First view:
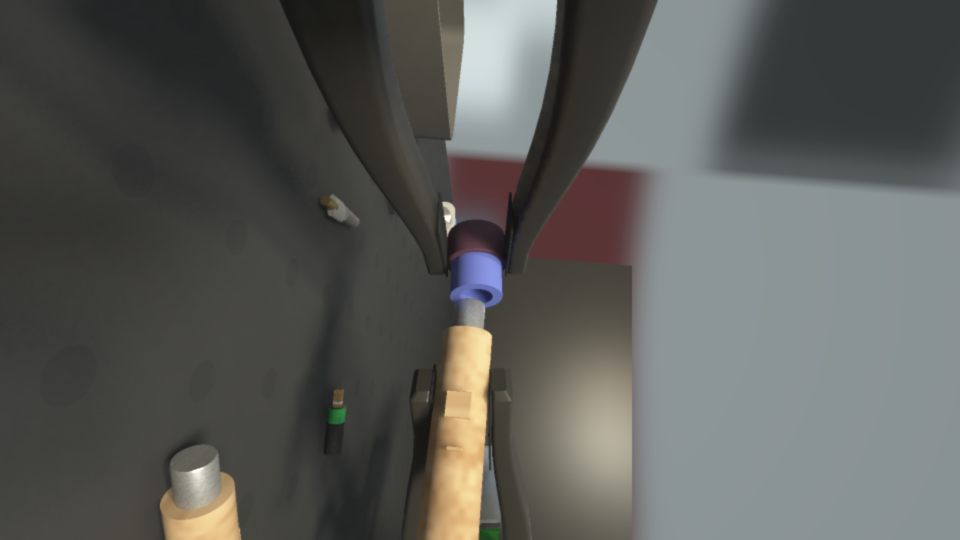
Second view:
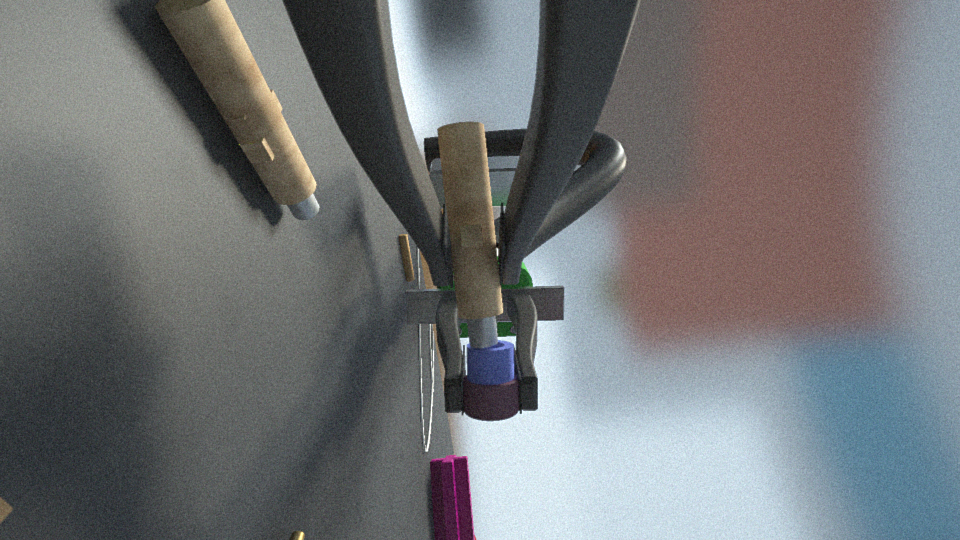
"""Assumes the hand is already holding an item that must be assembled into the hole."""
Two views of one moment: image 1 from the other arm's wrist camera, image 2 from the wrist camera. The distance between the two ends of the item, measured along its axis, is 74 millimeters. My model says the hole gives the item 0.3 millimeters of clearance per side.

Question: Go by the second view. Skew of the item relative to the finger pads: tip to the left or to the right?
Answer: right
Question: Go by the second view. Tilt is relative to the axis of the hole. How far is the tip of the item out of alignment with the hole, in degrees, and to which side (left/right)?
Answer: 5 degrees, right
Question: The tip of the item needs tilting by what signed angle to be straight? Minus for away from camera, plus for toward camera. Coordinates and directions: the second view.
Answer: +2°
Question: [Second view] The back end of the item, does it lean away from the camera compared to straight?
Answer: No
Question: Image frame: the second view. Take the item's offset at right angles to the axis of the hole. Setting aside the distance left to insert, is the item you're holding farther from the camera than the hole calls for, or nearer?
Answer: Nearer
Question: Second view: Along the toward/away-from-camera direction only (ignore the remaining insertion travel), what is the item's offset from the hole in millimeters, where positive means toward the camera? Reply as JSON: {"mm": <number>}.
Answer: {"mm": 3}
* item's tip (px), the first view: [469, 304]
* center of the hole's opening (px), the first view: [476, 296]
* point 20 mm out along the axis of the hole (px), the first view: [476, 356]
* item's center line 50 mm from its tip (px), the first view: [454, 471]
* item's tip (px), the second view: [483, 344]
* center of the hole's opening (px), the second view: [489, 344]
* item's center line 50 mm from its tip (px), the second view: [468, 200]
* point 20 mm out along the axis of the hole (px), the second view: [488, 289]
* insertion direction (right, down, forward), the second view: [0.03, 1.00, 0.06]
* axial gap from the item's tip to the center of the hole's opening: 1 mm
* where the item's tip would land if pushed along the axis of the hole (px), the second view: [483, 347]
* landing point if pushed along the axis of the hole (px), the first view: [469, 301]
